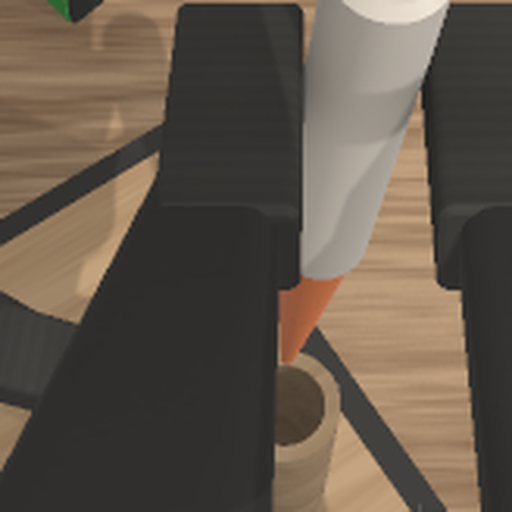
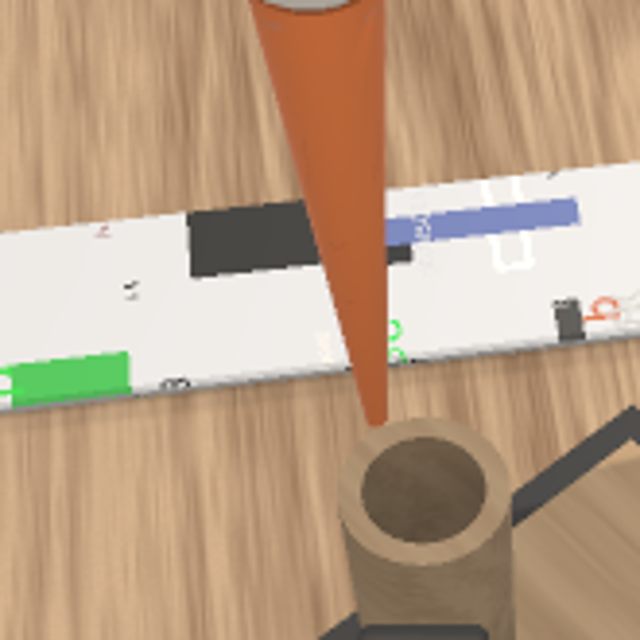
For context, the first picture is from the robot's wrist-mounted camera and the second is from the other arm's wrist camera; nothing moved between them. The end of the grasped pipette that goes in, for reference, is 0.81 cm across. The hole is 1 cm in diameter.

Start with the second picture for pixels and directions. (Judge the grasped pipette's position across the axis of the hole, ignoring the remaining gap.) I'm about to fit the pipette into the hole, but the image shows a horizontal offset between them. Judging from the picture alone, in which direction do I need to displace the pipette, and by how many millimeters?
Right, 2.9 mm.
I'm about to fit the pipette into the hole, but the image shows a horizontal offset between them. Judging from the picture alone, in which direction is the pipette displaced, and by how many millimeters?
Left, 2.9 mm.
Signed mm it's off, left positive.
2.9 mm
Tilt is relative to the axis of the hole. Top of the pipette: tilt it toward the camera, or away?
Toward
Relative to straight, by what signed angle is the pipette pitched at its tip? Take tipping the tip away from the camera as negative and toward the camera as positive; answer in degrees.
+3°
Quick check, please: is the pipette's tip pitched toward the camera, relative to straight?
Yes
